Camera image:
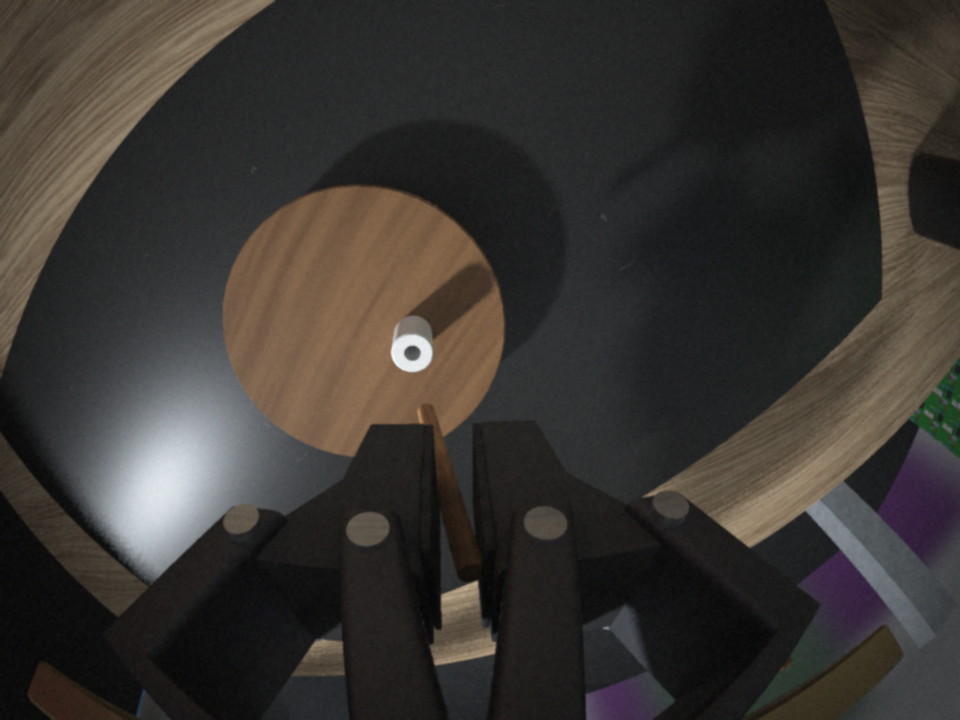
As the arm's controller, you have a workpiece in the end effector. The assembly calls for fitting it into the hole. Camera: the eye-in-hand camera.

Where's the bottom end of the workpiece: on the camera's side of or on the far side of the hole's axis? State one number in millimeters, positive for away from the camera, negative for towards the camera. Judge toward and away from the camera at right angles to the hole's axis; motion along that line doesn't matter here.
7.9
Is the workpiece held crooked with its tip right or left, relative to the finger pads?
Left
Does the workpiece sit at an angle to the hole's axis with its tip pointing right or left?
Left
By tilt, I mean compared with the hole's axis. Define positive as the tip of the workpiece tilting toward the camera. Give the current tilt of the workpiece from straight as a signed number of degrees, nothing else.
-4
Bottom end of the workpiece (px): [426, 410]
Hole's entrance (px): [412, 353]
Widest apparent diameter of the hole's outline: 17 px
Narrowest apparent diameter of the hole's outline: 16 px
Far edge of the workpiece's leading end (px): [426, 418]
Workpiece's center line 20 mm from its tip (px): [439, 461]
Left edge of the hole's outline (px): [403, 353]
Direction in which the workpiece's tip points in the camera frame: [-0.24, -0.35, 0.90]
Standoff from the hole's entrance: 15.2 mm
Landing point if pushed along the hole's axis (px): [424, 380]
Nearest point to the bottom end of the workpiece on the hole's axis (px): [411, 380]
